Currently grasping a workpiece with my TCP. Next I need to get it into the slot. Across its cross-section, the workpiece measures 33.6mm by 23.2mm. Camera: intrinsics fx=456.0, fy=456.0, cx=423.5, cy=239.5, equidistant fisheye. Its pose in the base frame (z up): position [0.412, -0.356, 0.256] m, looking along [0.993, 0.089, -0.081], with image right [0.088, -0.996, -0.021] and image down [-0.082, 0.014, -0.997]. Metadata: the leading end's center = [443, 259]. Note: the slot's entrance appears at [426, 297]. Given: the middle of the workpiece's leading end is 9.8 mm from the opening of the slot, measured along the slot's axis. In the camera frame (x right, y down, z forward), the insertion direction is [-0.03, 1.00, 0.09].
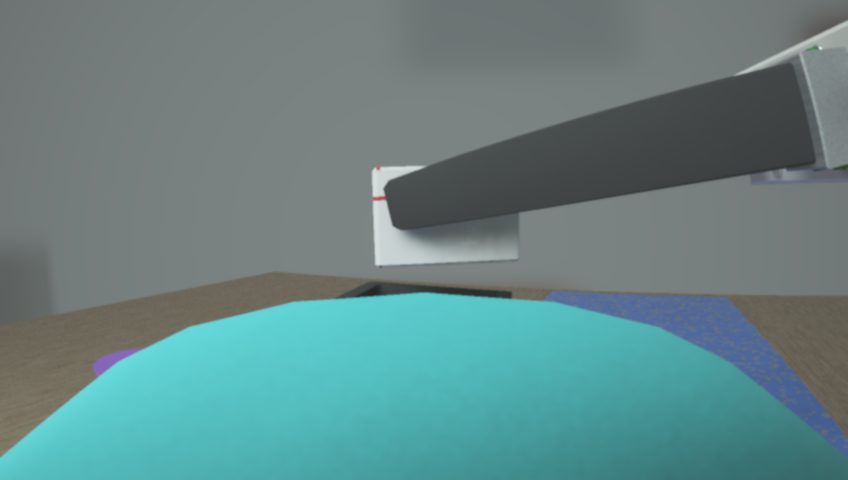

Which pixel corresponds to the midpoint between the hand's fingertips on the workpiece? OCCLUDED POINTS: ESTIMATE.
[403, 205]
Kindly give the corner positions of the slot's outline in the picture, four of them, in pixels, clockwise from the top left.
[344, 301], [378, 284], [497, 293], [488, 314]
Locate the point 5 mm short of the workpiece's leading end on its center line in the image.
[442, 239]
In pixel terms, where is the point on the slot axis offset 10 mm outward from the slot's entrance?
[427, 258]
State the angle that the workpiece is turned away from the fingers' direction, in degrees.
78 deg
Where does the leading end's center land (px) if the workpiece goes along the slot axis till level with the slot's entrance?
[442, 297]
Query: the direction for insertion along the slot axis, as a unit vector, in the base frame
[0.01, 0.05, -1.00]
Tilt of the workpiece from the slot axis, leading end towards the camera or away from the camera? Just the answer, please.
Towards
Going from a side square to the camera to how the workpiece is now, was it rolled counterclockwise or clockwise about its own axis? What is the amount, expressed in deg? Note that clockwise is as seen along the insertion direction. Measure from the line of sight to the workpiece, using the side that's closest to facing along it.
Counterclockwise, 8 deg
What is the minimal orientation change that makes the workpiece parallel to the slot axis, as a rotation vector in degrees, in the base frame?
[4, -1, 0]
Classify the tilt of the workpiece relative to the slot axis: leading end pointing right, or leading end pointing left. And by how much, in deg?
Right, 3 deg
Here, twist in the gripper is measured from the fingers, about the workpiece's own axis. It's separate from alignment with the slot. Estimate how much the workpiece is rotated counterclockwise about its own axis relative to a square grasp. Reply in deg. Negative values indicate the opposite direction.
+13
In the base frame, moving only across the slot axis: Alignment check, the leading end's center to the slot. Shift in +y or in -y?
+y
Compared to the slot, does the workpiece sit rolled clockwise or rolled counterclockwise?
Counterclockwise
